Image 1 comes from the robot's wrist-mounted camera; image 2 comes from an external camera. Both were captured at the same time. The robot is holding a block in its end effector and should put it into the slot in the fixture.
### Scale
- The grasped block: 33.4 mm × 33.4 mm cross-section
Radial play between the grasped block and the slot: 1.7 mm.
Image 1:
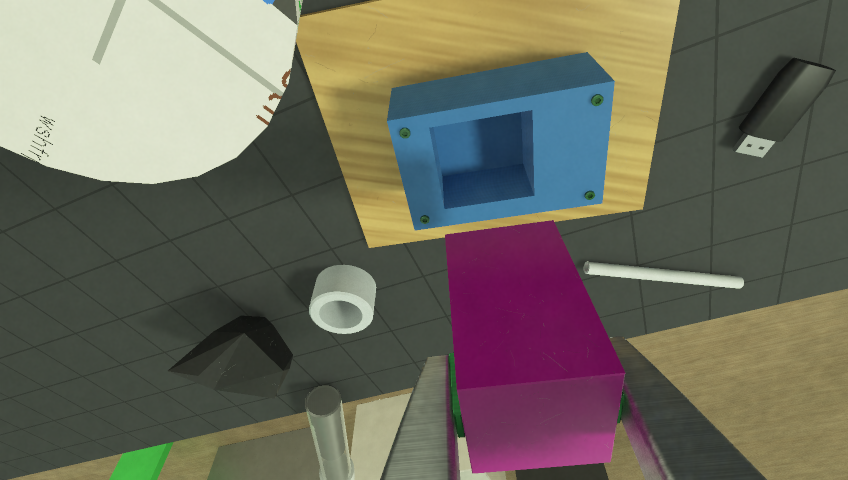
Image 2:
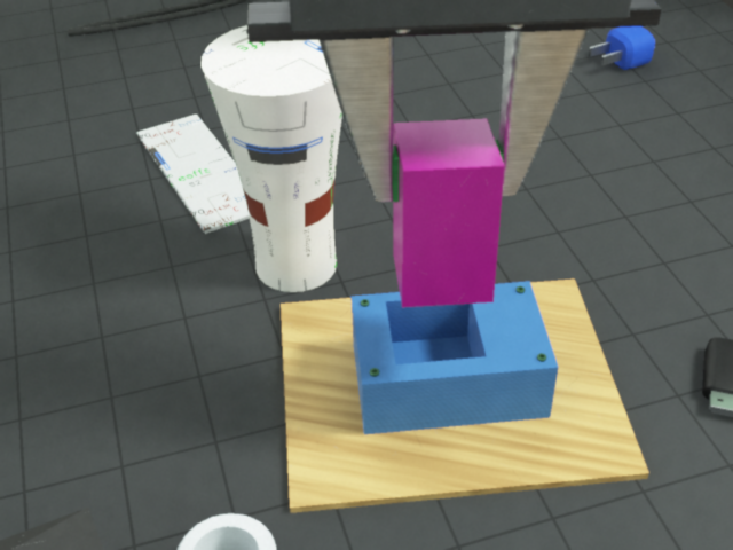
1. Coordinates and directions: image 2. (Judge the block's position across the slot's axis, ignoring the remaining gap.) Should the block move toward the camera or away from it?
away

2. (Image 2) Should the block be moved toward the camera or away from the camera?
away from the camera

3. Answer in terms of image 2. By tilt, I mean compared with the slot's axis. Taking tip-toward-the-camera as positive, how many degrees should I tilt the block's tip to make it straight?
-5 degrees

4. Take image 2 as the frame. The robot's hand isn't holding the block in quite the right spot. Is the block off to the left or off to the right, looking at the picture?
It's off to the right.

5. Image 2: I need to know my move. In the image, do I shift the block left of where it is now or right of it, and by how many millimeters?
Left of it, 2 mm

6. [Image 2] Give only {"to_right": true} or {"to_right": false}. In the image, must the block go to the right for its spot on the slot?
{"to_right": false}
